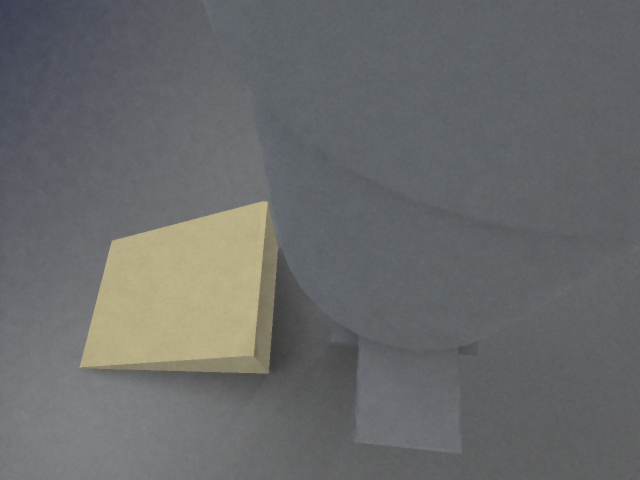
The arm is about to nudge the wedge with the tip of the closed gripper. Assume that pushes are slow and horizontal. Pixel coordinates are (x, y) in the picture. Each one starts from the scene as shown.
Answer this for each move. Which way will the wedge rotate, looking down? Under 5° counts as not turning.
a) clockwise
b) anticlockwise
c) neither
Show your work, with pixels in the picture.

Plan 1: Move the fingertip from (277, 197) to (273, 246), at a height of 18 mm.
Center of mass: (203, 294)
Looking along the push, its line passes 28 mm left of the center of mass.
Pushing on the left turns it clockwise.
Answer: a

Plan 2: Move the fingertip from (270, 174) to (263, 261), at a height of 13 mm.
Center of mass: (203, 294)
Looking along the push, its line passes 24 mm left of the center of mass.
Pushing on the left turns it clockwise.
Answer: a

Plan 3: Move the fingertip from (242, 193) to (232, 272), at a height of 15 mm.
Center of mass: (203, 294)
Looking along the push, its line passes 11 mm left of the center of mass.
Pushing on the left turns it clockwise.
Answer: a

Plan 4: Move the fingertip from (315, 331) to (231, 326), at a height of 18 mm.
Center of mass: (203, 294)
Looking along the push, its line passes 14 mm left of the center of mass.
Pushing on the left turns it clockwise.
Answer: a

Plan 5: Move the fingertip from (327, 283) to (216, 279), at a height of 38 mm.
Center of mass: (203, 294)
Looking along the push, its line passes 1 mm left of the center of mass.
That leaves almost no lever to turn it.
Answer: c

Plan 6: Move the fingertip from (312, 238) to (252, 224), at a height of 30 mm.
Center of mass: (203, 294)
Looking along the push, its line passes 30 mm right of the center of mass.
Pushing on the right turns it counterclockwise.
Answer: b
